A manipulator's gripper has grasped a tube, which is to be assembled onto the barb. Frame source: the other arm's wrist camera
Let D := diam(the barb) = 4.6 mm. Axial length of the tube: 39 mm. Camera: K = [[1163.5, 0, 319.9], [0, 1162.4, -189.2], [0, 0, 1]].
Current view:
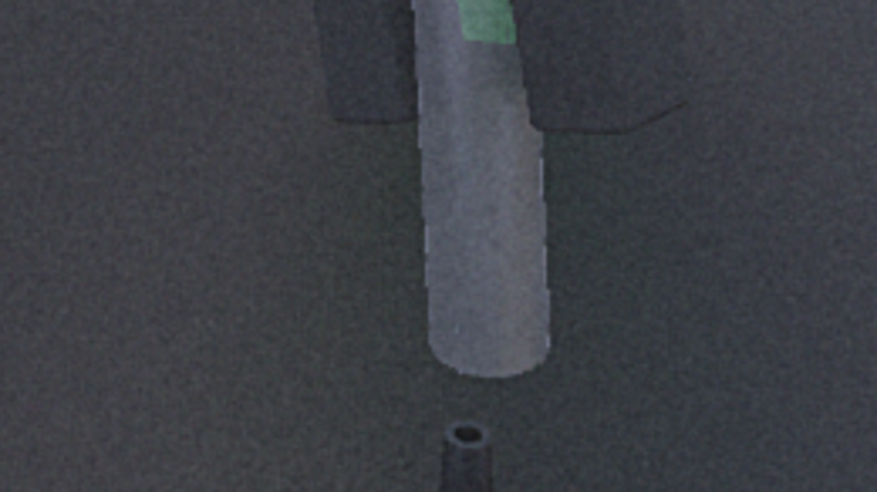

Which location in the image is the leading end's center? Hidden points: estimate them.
(489, 345)
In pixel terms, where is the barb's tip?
(467, 434)
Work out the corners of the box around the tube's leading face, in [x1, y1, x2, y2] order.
[430, 314, 549, 379]
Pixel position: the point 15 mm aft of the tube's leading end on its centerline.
(481, 163)
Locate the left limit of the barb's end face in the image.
(445, 432)
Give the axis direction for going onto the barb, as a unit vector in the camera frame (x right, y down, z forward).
[-0.01, 1.00, 0.09]
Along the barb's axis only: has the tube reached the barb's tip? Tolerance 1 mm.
No
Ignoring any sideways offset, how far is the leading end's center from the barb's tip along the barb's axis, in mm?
7.3 mm
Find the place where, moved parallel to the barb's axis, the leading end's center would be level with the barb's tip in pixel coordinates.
(487, 432)
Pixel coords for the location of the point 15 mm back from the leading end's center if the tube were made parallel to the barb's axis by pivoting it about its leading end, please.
(493, 163)
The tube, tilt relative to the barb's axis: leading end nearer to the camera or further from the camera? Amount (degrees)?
1° further
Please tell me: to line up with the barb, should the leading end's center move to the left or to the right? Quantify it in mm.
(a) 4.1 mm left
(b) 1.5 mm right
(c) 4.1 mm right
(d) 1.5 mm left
d
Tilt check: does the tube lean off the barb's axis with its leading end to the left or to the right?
Right
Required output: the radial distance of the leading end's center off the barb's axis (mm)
1.6
